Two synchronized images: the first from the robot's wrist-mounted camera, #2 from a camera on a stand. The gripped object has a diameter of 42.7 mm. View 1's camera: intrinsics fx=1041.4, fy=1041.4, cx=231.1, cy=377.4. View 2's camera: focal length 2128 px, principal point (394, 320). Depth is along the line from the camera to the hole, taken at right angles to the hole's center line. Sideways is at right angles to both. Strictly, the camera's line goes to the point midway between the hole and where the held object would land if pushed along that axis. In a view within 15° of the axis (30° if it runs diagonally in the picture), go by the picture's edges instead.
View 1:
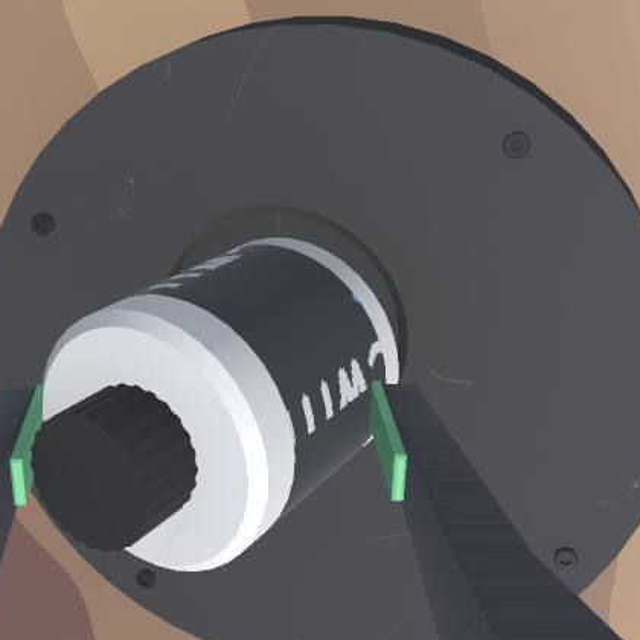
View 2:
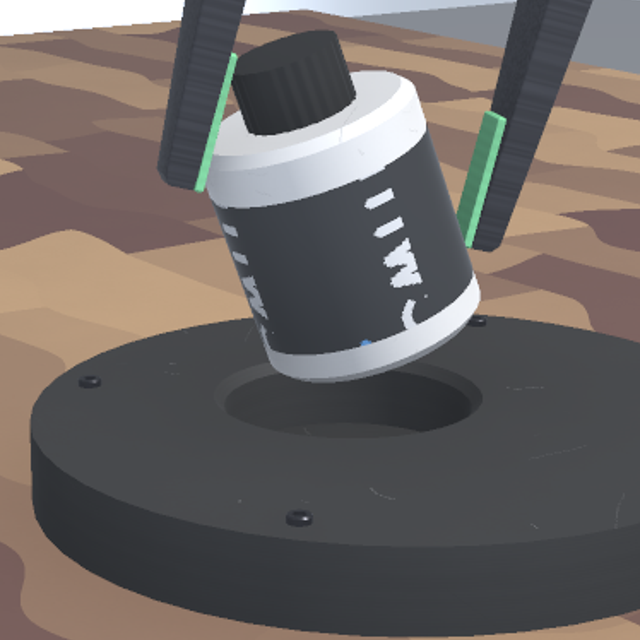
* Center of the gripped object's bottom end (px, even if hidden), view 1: (296, 348)
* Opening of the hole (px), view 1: (273, 335)
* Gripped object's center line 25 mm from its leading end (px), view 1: (220, 398)
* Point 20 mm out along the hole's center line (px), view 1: (250, 376)
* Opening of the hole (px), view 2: (348, 394)
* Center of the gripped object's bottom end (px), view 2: (377, 333)
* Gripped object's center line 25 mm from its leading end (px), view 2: (337, 217)
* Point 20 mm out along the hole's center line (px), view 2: (349, 294)
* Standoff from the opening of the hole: 11.0 mm
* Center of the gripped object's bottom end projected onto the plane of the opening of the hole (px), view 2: (376, 387)
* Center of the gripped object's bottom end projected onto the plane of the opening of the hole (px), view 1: (307, 327)
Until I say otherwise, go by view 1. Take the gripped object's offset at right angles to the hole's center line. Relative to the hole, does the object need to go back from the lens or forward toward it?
Back from the lens, 4.8 mm.
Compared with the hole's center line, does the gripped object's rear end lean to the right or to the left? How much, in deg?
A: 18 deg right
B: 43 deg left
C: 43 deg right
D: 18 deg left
D
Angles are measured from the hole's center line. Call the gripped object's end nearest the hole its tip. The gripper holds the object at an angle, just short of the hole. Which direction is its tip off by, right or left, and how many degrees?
Right, 18 degrees
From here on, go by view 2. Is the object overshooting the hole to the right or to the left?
right
